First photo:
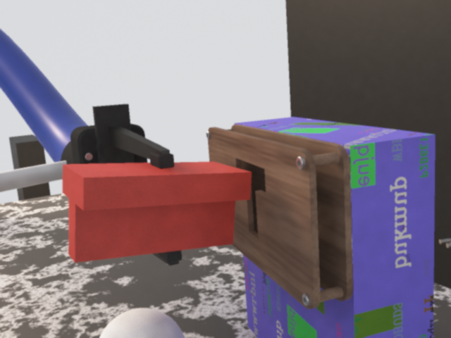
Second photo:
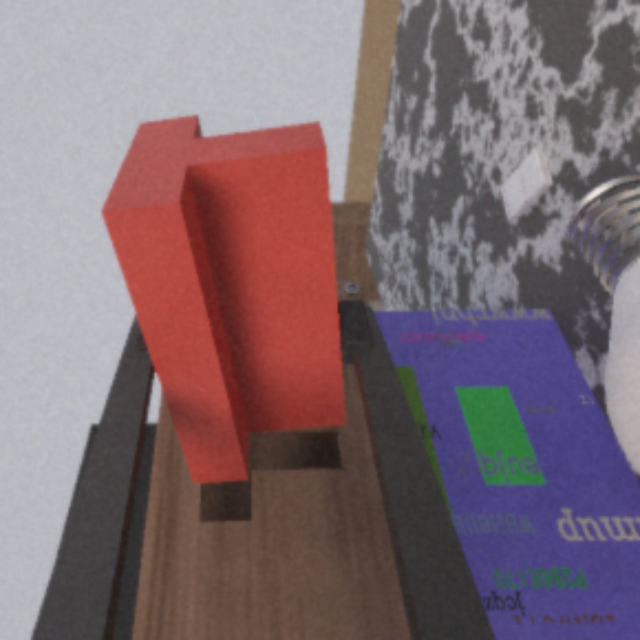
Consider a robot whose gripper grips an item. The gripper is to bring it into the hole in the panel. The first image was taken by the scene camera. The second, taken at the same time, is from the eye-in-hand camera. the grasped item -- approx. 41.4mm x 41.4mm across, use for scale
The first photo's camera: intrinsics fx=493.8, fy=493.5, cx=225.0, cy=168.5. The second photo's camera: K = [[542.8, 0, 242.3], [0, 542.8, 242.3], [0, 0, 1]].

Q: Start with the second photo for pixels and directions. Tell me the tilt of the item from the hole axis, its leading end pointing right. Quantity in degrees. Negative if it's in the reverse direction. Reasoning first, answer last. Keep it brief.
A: Leading end at (270, 412)
50 mm back along its center line: (245, 276)
If it were straight, that would be at (274, 301)
The difference has a component of 31.1 px left
At about 4.31 px/mm, that's 31.1 / 4.31 = 7.2 mm
Its rear end leans asin(7.2 / 50) = 8° that way, so its leading end points right
Answer: 8
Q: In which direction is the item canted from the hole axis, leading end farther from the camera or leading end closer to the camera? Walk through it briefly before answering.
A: If it were straight, the item would be seen about 29° from end-on
It's seen about 39° from end-on
Its rear end leans 39 - 29 = 10° farther from the camera, so its leading end points closer to the camera
Answer: Closer
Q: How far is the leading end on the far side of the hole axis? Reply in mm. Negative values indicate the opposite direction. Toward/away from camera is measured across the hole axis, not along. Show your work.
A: The second photo: leading end at (270, 412), hole at (271, 447)
The first photo: leading end at (228, 204), hole at (251, 199)
Let g be the gap along the axis, d the offset away from the second photo's camera, and s the offset to the right in the second photo
s ≈ -0.8 mm
In the second photo it looks 9.6 mm out along the axis: 0.43 g + 0.9 d = 9.6
In the first photo it looks 12.4 mm out along the axis: 0.93 g - 0.34 d + 0.12 s = 12.4
Solving: g = 14.8 mm, d = 3.6 mm
Answer: 3.6
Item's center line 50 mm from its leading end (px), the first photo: (141, 210)
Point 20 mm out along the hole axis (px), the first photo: (217, 204)
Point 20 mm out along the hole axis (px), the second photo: (273, 414)
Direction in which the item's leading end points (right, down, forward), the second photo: [0.15, 0.82, 0.55]
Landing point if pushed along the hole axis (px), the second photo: (269, 435)
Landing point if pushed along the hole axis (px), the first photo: (253, 200)
